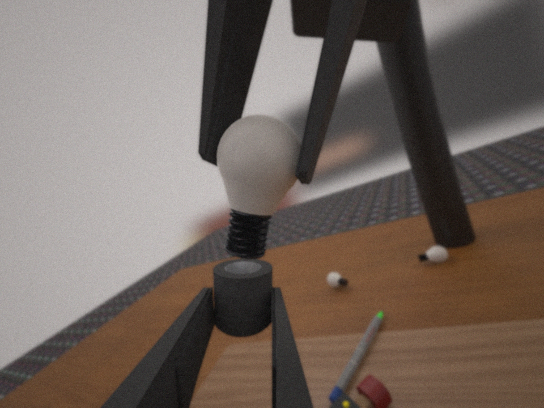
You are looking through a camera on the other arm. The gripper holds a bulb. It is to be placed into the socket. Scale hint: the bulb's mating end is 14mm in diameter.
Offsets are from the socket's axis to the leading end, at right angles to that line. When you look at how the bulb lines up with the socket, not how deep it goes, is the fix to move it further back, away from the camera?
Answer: Yes

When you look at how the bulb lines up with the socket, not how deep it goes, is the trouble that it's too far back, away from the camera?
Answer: No

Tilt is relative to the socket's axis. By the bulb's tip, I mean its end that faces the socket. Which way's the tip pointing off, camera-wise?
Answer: Away from the camera.

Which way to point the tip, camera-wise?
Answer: Toward the camera.

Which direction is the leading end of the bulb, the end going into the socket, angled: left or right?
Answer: left

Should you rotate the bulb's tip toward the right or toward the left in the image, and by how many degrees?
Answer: Toward the right, 10°
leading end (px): (244, 251)
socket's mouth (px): (243, 267)
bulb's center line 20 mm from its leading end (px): (254, 191)
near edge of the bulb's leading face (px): (244, 259)
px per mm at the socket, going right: 2.4
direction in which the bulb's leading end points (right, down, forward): [-0.18, 0.98, 0.13]
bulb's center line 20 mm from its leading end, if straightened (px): (243, 190)
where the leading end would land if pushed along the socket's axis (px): (244, 289)
